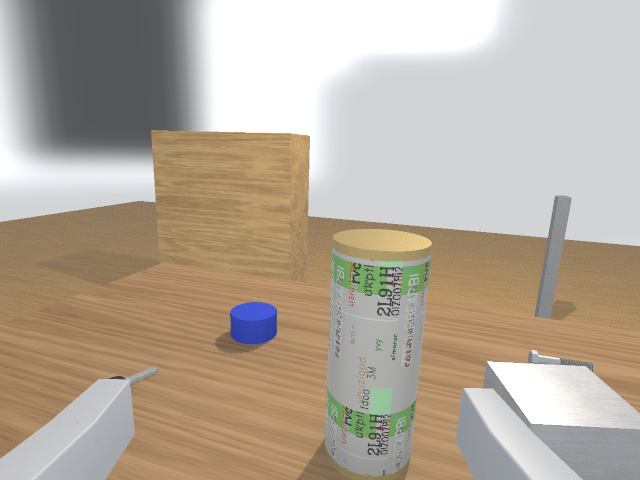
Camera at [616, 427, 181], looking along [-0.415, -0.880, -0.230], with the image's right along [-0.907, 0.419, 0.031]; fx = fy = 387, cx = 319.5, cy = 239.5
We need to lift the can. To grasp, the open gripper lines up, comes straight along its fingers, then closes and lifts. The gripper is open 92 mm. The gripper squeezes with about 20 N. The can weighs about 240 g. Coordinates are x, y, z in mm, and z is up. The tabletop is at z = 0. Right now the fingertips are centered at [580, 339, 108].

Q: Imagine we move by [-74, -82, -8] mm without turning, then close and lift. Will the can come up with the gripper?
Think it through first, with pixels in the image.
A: Open fingertips: [284, 297] and [450, 301]
Their height above the table: 100 mm
Way in: clear.
The fingers overlap it by 23 mm from their tips.
Width at the pads: 52 mm
Once gripped, the pads press on it about 10° from head-on.
Weight: about 240 g
Center of mass: [373, 350]
The pads can hold that.
Answer: Yes

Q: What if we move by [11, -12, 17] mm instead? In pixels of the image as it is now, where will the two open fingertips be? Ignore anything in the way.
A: [84, 339] and [404, 347]

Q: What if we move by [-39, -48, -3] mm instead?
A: [234, 324] and [444, 330]

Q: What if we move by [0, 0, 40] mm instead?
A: [120, 271] and [476, 281]

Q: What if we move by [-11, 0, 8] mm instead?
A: [172, 373] and [490, 381]

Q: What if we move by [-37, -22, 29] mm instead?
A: [242, 273] and [500, 280]

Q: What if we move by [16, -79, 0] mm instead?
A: [95, 308] and [302, 314]
